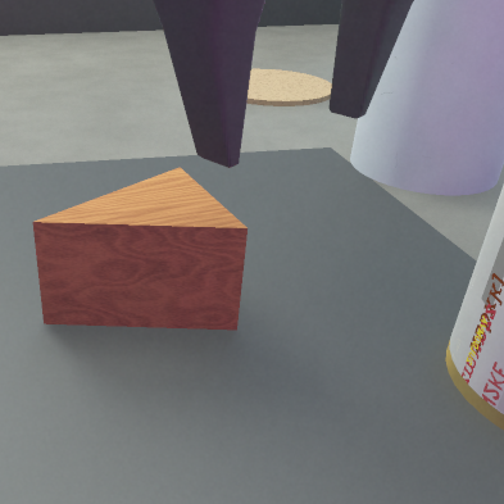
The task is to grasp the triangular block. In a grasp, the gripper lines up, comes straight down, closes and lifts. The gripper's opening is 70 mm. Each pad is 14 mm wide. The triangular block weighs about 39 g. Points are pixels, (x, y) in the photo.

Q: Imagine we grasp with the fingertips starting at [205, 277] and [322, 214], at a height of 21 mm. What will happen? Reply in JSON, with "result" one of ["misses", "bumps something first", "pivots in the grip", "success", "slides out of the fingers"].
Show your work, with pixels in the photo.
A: Way in: a finger hits the triangular block at [194, 223].
Answer: {"result": "bumps something first"}
